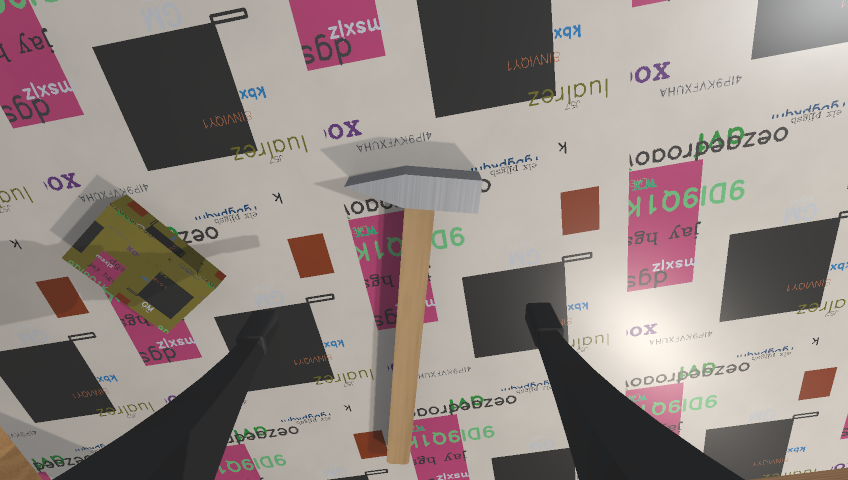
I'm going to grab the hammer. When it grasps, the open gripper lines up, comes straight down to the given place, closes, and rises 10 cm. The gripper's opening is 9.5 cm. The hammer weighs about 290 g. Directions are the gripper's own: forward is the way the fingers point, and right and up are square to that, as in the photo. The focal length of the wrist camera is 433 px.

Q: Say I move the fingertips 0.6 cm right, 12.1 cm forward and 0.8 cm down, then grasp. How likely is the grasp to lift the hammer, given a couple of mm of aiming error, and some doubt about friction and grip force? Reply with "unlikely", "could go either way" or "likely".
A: unlikely

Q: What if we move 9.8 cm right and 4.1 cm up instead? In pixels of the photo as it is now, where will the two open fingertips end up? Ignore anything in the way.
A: [541, 211] and [816, 203]

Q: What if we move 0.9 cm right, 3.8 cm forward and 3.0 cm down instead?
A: [330, 323] and [523, 318]

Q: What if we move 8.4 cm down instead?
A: [308, 468] and [512, 463]

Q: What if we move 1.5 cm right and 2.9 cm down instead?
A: [327, 376] and [557, 370]
